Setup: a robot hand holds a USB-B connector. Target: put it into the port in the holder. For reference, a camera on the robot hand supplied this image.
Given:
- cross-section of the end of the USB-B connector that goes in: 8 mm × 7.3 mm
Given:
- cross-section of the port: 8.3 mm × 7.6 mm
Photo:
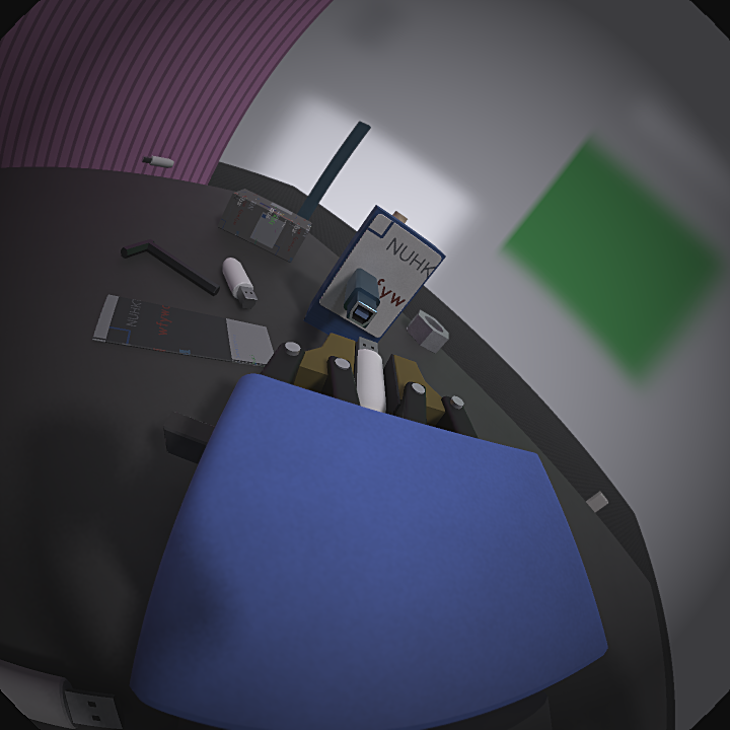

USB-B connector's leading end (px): (365, 346)
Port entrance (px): (361, 315)
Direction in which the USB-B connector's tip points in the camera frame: [0.00, -0.56, 0.83]
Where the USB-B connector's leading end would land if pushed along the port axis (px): (365, 327)
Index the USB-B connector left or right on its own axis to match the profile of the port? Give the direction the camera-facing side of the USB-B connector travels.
Right
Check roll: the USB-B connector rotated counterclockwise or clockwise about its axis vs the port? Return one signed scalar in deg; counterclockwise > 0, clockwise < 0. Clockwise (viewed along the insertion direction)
11.7
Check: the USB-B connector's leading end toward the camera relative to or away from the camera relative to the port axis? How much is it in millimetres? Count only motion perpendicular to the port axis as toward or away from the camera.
Away, 6.4 mm
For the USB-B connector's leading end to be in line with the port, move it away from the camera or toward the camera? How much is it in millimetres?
Toward, 6.4 mm
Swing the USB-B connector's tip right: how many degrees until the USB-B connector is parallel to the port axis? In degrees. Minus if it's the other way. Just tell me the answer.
0.0
